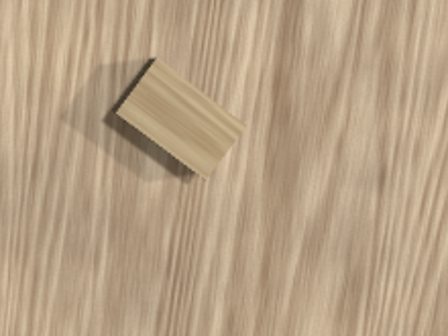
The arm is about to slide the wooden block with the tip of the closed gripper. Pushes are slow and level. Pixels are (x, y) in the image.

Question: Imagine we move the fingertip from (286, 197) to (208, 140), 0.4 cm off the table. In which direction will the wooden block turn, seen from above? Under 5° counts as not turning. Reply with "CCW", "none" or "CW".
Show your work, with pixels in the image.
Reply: In the image, it goes mostly left.
The center of mass is at (177, 117).
The push's line passes through the center of mass.
Pushing left, through the center of mass, slides it with almost no turn.
Answer: none
